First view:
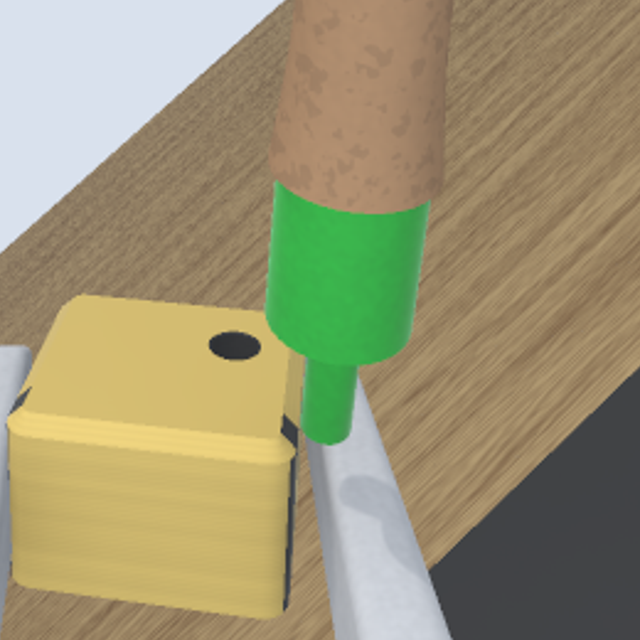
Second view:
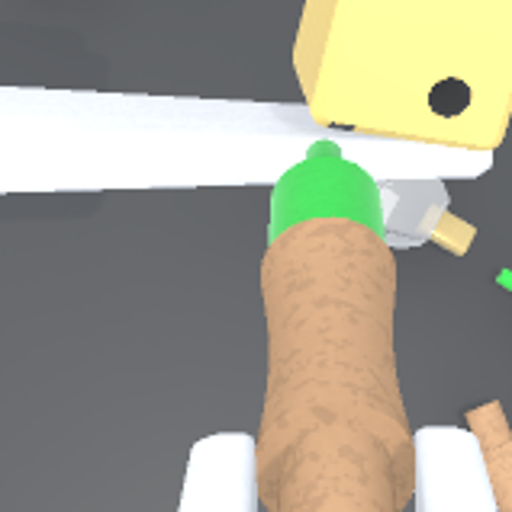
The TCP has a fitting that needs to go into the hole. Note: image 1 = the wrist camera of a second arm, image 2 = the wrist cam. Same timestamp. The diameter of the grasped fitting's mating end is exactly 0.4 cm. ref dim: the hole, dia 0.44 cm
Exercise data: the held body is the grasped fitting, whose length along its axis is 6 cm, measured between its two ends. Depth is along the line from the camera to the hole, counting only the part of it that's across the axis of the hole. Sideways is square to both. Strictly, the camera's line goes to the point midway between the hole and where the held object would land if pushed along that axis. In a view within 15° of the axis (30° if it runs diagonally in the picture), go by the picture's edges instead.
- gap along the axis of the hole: 1.1 mm

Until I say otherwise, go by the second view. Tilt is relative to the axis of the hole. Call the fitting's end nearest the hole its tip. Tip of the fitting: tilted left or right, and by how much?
Right by 7°

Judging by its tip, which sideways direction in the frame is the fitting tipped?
Right
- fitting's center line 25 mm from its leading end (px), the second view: (328, 282)
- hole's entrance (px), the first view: (234, 345)
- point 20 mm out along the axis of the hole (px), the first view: (241, 138)
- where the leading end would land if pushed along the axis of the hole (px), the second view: (322, 151)
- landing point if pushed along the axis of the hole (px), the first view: (324, 439)
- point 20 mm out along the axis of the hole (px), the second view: (498, 184)

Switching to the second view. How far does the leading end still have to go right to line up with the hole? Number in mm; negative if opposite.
14.7
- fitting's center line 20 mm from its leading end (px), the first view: (349, 211)
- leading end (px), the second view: (324, 155)
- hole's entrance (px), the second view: (449, 97)
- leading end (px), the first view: (325, 427)

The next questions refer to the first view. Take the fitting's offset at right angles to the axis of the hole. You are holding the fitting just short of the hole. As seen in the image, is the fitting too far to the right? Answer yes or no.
Yes

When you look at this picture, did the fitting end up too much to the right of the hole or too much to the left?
right

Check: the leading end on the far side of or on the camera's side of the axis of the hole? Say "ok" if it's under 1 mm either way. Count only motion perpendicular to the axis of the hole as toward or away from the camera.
camera's side

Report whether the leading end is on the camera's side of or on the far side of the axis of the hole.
camera's side
